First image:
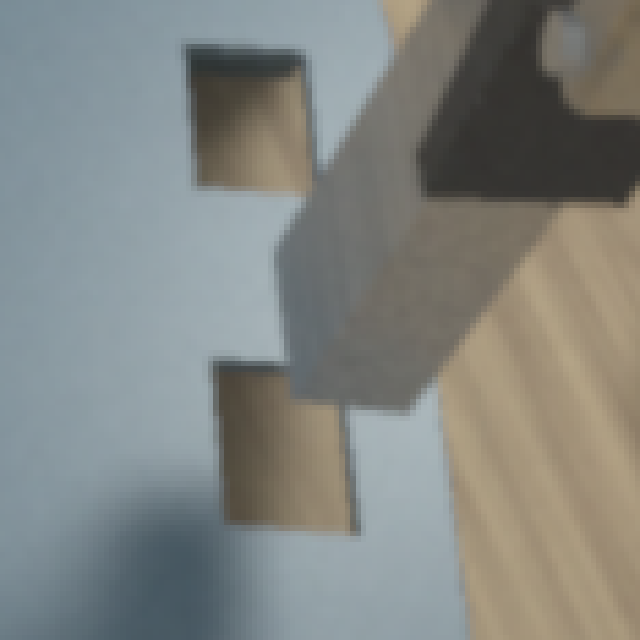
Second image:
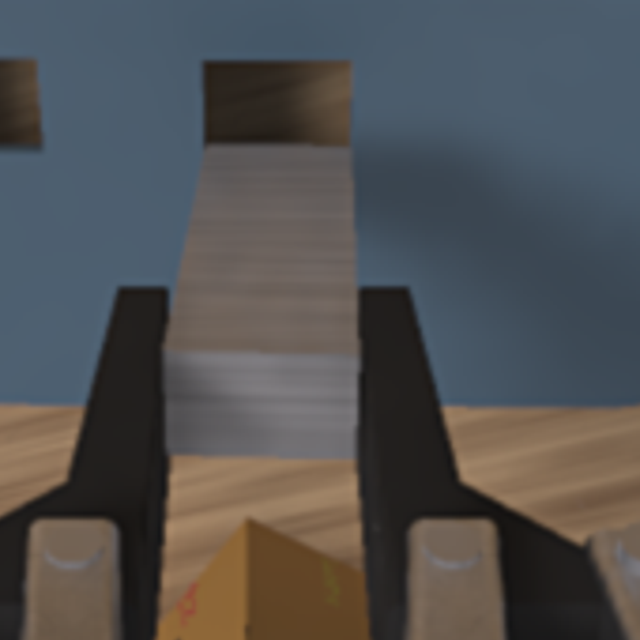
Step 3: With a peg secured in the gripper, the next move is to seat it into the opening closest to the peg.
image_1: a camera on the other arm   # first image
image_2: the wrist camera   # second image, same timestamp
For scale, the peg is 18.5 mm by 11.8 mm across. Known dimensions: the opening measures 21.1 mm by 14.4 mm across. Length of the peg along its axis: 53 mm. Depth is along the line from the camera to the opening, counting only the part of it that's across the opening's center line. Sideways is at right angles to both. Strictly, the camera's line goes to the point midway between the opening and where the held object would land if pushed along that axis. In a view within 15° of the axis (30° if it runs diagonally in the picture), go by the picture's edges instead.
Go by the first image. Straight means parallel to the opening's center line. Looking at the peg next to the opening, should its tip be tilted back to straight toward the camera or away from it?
Its tip should be tilted back away from the camera.
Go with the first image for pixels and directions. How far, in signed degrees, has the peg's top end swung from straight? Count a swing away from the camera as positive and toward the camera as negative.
+4°
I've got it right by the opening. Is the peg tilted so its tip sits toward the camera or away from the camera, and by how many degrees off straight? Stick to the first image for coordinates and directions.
Tip toward the camera, 4°
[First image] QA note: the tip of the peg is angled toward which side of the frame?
Left
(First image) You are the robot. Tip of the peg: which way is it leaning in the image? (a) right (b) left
b
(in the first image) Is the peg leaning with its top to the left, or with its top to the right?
Top to the right
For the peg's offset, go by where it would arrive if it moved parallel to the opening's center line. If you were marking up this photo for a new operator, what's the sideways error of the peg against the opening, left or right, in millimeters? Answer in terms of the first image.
Left, 0.9 mm
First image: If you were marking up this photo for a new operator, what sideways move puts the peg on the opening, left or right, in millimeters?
Right, 0.9 mm
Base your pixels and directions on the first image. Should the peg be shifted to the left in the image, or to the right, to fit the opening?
It should be shifted to the right.
